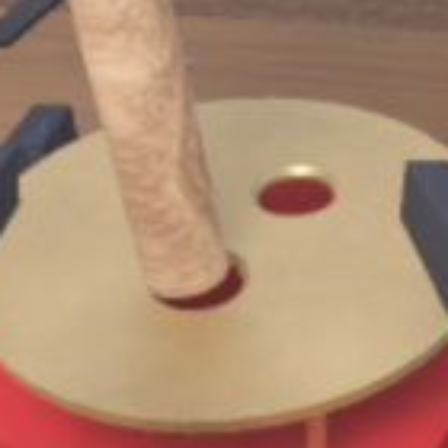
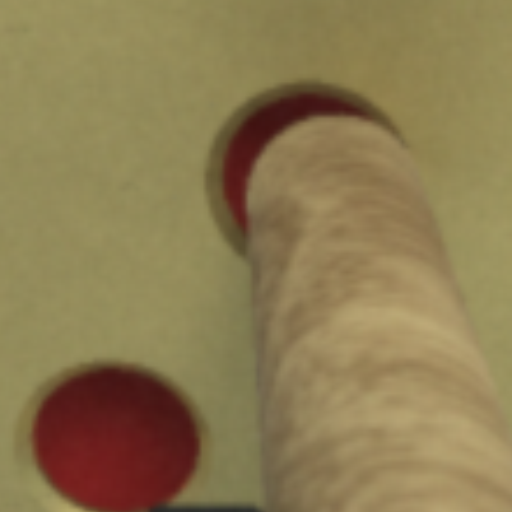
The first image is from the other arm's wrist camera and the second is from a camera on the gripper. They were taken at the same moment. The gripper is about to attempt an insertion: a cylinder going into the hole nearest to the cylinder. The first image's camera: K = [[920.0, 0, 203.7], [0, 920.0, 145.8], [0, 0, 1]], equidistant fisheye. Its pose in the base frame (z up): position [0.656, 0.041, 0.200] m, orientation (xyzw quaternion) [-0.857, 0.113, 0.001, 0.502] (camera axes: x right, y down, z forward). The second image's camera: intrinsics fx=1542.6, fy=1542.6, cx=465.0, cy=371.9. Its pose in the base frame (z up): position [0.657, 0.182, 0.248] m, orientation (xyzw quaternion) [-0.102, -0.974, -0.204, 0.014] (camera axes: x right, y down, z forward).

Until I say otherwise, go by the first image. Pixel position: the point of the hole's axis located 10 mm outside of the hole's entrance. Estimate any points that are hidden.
(194, 248)

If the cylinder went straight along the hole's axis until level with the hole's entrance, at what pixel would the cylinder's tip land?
(186, 274)

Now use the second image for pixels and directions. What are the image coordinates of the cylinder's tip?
(335, 200)

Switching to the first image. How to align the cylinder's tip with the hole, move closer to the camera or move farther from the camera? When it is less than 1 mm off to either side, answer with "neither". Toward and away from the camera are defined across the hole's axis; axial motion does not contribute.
Closer

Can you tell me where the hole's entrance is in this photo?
(199, 277)

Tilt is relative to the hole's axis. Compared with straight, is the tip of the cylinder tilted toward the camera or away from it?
The tip is tilted 3° toward the camera.

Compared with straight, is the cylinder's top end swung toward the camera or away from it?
The top end is swung away from the camera.

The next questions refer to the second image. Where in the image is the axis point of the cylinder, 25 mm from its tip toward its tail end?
(349, 271)

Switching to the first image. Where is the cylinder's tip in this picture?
(186, 271)

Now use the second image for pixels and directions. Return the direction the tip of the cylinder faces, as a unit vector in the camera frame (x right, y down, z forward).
[-0.14, -0.44, 0.89]

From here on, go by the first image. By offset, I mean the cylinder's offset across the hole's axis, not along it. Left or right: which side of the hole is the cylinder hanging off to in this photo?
left

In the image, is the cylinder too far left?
Yes

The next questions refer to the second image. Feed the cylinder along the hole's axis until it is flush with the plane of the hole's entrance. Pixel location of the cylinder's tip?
(335, 197)

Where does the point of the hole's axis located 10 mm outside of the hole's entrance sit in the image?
(308, 207)

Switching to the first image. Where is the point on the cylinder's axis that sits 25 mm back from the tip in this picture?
(167, 193)

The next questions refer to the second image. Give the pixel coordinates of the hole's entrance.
(310, 185)

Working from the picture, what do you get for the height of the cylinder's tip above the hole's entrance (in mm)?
1.2
